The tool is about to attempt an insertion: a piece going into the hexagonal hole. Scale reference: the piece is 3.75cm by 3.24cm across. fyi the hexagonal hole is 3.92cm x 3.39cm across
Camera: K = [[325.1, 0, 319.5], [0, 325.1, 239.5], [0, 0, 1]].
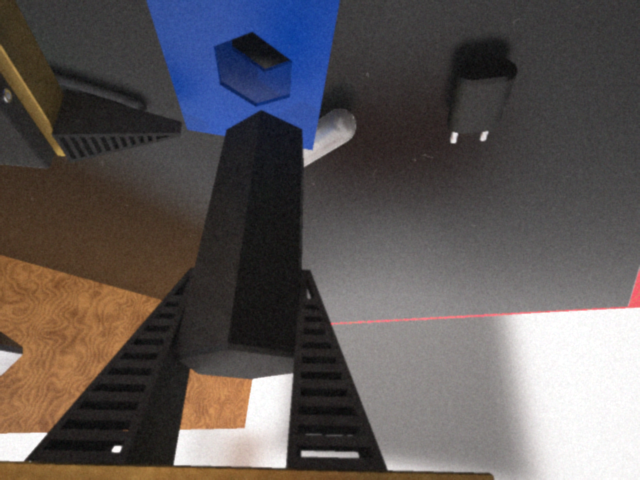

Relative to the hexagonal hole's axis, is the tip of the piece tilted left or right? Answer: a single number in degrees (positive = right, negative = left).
-3
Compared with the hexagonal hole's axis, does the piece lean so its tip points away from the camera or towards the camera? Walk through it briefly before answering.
Tip at (267, 145)
50 mm back along its center line: (257, 235)
If it were straight, that would be at (247, 245)
The difference has a component of 9.6 px towards the camera
At about 1.07 px/mm, that's 9.6 / 1.07 = 9.0 mm
Its tail end leans asin(9.0 / 50) = 10° that way, so its tip points away from the camera
So: away
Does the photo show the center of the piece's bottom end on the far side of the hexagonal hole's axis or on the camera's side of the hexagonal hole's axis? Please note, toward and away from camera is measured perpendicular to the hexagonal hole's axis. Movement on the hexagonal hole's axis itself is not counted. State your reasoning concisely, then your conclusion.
Tip at (267, 145), hexagonal hole at (254, 73)
Gap along the axis ≈ 30.7 mm
Pushed straight in, it lands at (277, 96)
Its miss has a component of 14.7 px away from the camera
Scale that way ≈ 1.7 px/mm
Offset = 14.7 / 1.7 = 8.6 mm
So: far side
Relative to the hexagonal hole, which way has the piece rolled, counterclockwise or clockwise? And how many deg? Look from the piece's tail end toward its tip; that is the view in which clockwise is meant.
counterclockwise, 8°
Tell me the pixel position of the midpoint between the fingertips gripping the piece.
(252, 273)
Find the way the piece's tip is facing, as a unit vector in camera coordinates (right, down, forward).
[-0.02, -0.83, 0.56]
